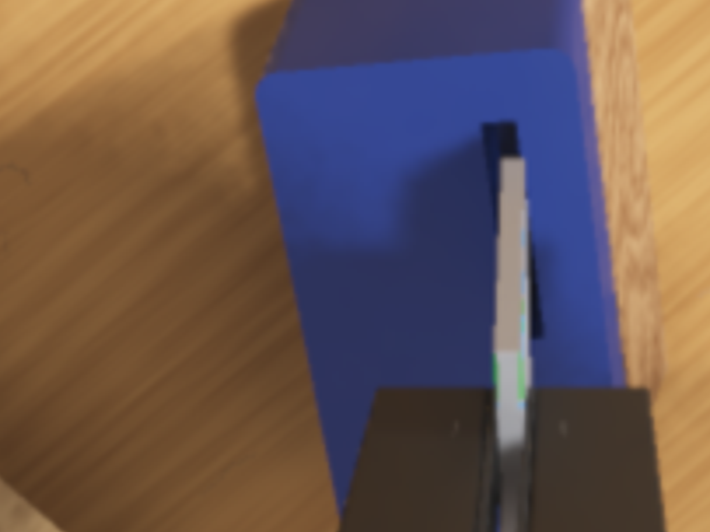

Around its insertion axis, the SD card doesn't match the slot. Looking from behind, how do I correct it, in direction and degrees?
Counter-clockwise by 6°

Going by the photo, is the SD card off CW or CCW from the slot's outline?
It's off 6° CW.

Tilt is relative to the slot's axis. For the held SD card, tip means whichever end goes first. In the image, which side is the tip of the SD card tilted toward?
Left

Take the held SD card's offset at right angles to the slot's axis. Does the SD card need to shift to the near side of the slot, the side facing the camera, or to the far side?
far

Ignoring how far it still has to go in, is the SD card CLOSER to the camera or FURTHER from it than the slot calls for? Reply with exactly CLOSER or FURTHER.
CLOSER

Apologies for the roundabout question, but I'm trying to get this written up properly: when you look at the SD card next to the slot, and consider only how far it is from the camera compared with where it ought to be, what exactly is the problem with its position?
It's too close to the camera
